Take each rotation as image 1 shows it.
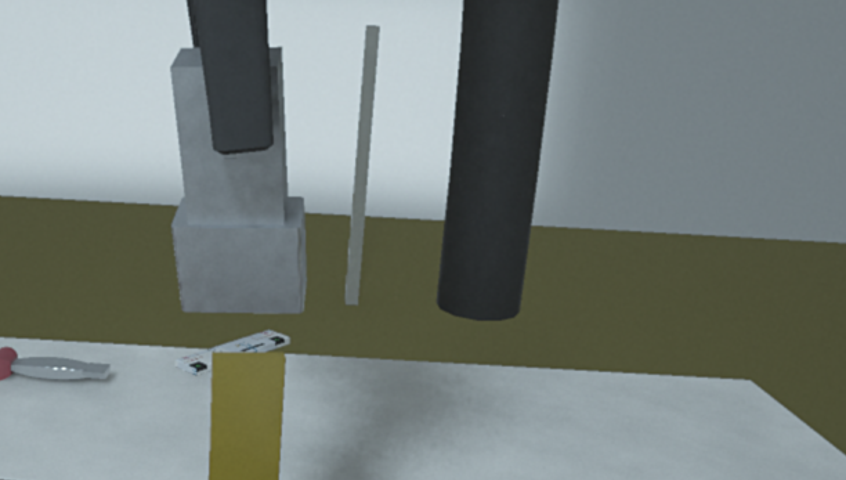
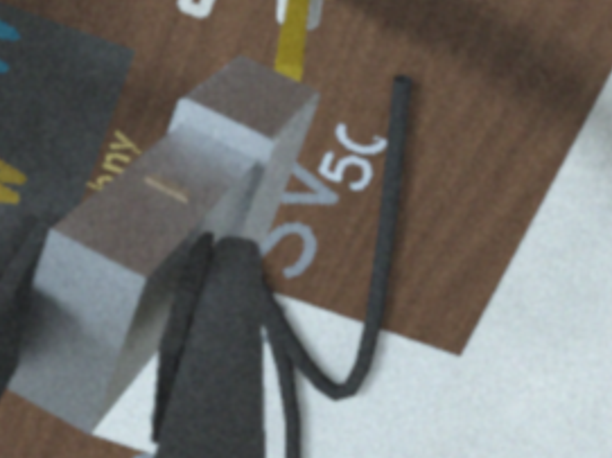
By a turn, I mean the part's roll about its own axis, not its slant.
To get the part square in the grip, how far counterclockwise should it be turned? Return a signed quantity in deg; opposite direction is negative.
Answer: +13.9

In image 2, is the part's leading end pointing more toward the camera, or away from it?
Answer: Away
